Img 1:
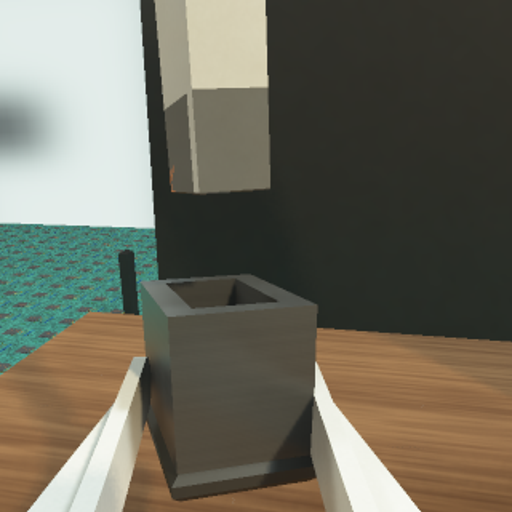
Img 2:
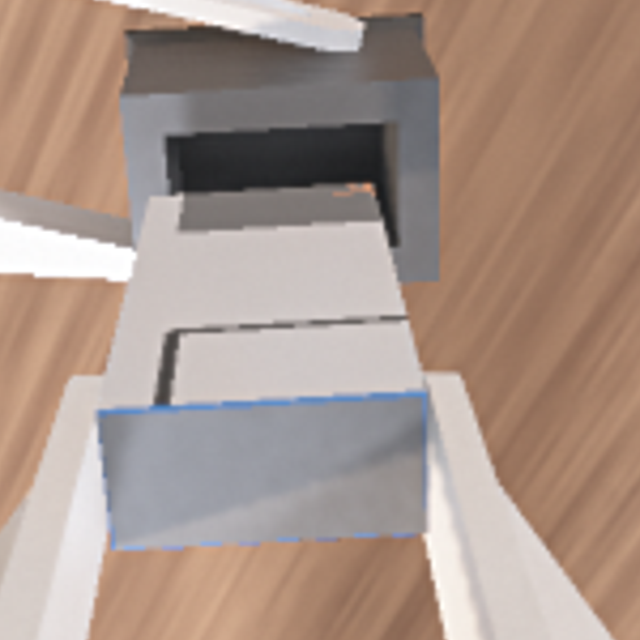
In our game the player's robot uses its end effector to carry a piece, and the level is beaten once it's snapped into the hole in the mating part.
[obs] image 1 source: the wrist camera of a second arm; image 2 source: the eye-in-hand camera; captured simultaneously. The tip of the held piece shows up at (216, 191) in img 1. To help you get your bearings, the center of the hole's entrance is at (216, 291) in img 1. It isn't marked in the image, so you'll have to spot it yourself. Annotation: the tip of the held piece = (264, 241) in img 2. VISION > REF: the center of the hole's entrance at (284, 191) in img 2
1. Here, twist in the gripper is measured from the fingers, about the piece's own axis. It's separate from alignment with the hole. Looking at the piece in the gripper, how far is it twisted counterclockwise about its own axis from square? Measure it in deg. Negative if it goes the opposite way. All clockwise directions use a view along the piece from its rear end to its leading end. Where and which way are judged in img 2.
+3
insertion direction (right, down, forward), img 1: [0.03, 0.94, 0.34]
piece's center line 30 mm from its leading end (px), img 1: (205, 17)
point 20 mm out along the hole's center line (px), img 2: (288, 239)
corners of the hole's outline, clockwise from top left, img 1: (165, 283), (235, 278), (279, 301), (191, 308)
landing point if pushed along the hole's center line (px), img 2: (262, 191)
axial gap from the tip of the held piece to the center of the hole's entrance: 20.8 mm
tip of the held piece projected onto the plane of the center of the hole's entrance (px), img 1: (219, 293)
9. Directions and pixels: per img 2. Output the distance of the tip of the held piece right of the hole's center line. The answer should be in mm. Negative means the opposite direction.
-3.1
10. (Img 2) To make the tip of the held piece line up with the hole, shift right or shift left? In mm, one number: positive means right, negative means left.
+3.1
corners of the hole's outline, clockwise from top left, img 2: (163, 135), (398, 121), (400, 246), (174, 258)
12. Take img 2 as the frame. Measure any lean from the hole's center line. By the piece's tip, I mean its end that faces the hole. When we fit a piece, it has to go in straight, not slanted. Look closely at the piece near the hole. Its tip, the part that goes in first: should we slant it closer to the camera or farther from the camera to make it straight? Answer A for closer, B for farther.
A
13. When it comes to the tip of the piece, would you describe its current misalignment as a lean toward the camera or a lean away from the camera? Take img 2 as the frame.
Away
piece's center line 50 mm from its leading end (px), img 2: (264, 398)
